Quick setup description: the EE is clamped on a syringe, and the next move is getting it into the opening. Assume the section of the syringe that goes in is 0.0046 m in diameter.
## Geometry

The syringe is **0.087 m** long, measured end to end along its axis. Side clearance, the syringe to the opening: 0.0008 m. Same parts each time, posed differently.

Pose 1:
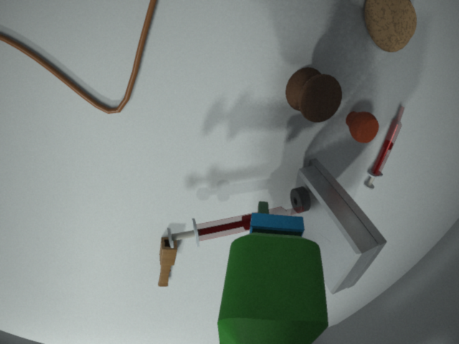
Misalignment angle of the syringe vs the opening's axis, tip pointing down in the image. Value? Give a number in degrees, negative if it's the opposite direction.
1
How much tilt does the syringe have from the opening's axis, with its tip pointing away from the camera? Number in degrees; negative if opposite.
5
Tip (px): [302, 208]

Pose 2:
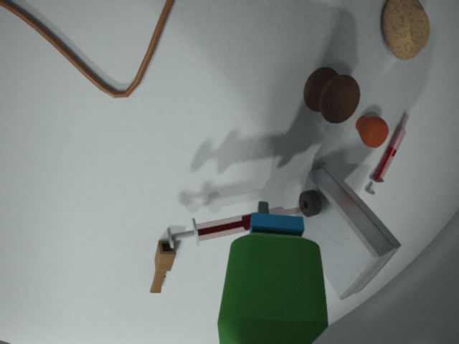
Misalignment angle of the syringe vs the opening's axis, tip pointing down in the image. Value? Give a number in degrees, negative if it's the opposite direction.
0
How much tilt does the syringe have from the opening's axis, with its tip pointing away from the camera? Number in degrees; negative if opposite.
0
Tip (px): [302, 208]
